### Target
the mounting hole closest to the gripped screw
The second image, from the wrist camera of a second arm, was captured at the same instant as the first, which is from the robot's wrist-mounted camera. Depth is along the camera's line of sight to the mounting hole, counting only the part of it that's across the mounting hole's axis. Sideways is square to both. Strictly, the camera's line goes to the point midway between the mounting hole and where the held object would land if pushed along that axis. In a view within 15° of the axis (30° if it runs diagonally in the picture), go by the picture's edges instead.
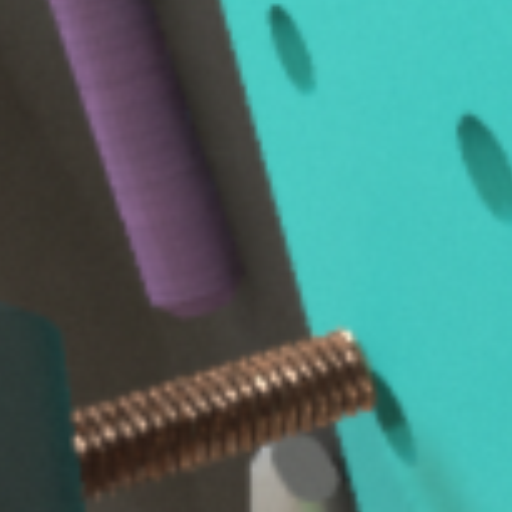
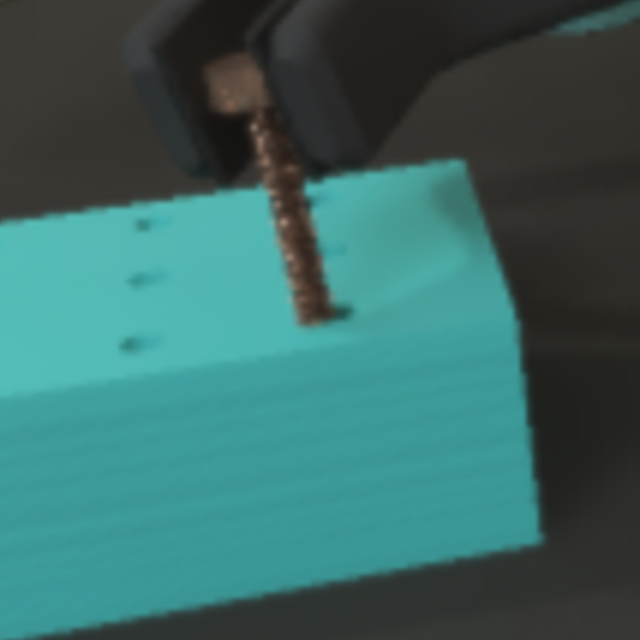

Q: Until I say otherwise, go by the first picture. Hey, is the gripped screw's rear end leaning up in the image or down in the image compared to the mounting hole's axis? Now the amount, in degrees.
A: 2.8° up

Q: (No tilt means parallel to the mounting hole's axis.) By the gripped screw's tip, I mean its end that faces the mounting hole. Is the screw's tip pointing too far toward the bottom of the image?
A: Yes

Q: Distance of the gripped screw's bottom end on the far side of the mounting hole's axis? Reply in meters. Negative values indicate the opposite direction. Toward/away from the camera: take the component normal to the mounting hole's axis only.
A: 0.0010
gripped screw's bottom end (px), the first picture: [356, 368]
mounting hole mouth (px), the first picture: [390, 417]
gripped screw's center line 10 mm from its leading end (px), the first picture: [170, 428]
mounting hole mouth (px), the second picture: [333, 313]
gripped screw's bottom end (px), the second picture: [316, 321]
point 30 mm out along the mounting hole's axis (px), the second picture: [295, 30]
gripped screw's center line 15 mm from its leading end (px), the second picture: [283, 180]
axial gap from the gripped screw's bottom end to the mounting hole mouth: 0.0003 m
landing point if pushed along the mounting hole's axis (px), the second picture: [317, 323]
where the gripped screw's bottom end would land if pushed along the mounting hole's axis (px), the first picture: [362, 366]
